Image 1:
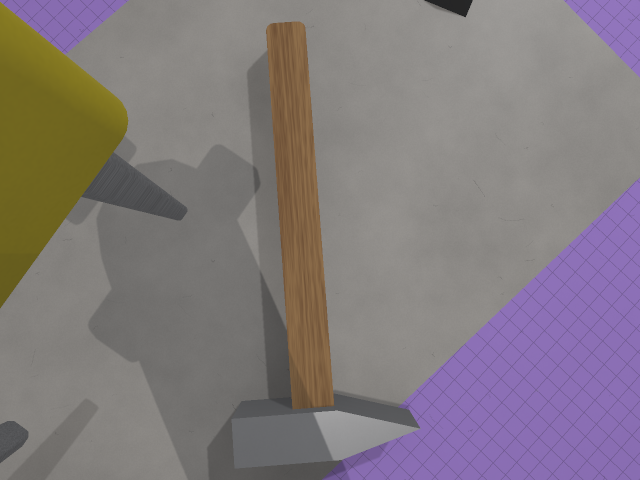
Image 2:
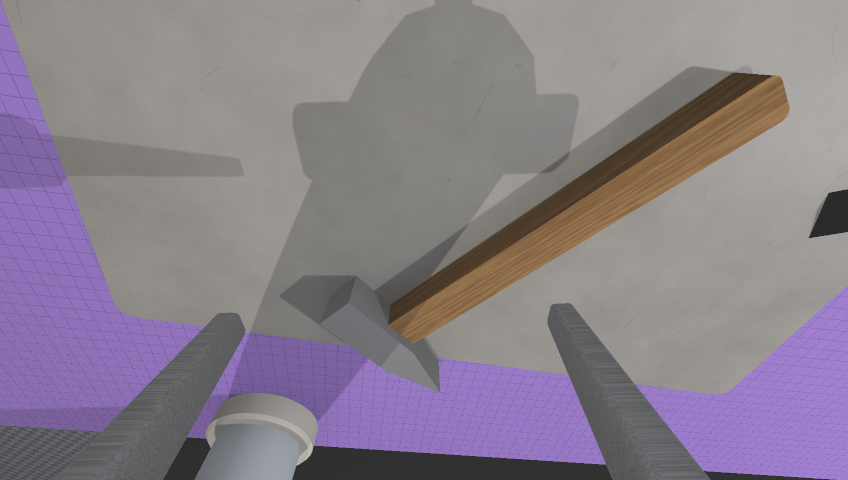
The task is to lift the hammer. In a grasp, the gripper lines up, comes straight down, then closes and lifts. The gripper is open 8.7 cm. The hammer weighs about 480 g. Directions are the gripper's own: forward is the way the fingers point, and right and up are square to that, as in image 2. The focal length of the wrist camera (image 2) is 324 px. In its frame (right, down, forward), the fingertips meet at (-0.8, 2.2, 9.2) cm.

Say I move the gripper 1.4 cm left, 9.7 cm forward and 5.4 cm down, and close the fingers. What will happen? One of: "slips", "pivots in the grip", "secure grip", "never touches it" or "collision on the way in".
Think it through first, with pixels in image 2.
Open fingertips: (320, 272) and (459, 268)
Their height above the table: 0.6 cm
Way in: a finger hits the hammer at (461, 286).
Answer: collision on the way in
